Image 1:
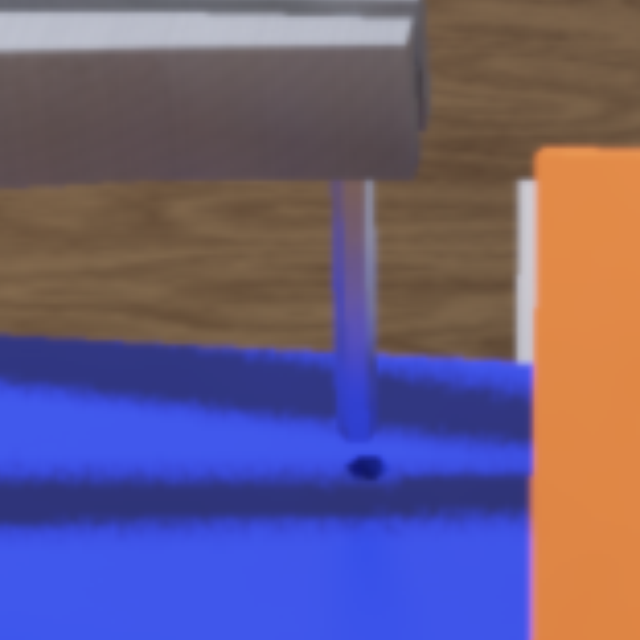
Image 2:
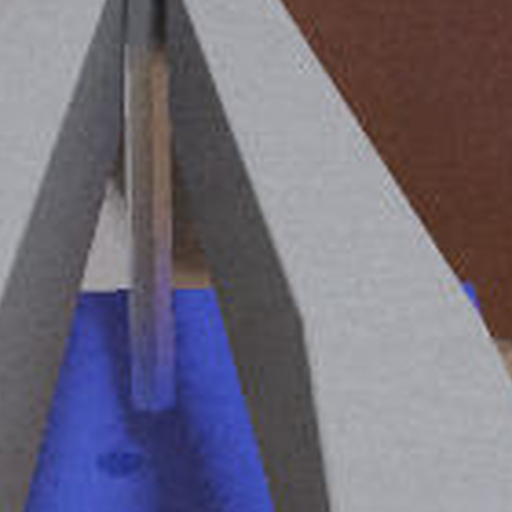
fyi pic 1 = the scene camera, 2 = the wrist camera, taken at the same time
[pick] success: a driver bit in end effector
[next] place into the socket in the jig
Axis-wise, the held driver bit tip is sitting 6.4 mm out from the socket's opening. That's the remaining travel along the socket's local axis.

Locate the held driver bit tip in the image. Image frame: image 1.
[356, 434]

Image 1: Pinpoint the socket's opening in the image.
[367, 467]

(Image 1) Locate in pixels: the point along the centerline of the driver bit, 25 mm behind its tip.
[353, 223]

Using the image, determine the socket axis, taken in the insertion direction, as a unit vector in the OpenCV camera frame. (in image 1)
[0.13, 0.91, 0.40]

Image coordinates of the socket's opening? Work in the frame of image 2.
[118, 462]

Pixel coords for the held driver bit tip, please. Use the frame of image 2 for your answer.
[153, 403]

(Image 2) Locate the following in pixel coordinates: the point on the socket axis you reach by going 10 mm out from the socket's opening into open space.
[117, 369]

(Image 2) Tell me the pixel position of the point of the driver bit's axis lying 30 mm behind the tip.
[146, 101]

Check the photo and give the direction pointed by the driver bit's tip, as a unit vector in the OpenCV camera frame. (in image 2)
[0.00, 0.96, 0.29]

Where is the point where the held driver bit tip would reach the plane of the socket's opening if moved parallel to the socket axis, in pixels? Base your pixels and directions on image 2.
[153, 463]

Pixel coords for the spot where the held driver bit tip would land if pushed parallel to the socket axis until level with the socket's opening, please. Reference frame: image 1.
[361, 486]

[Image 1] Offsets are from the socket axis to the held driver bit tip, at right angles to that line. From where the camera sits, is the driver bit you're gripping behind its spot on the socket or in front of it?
In front

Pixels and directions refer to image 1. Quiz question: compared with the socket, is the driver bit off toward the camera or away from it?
Toward it

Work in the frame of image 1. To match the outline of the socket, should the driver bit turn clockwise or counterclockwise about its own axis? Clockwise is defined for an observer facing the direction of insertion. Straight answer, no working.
clockwise

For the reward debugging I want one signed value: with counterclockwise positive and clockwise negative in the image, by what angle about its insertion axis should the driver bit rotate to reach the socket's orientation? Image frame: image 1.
-12°

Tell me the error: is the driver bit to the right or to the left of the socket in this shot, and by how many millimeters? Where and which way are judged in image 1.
To the left, 0.8 millimeters

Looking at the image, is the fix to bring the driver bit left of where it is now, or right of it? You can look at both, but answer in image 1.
The fix is to bring it right.

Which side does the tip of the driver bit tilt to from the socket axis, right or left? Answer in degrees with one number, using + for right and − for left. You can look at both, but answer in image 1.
-3

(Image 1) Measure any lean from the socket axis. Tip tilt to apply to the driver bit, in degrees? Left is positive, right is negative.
-3°

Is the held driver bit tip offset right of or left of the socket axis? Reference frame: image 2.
right

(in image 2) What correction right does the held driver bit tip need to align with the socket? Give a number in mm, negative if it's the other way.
-3.3
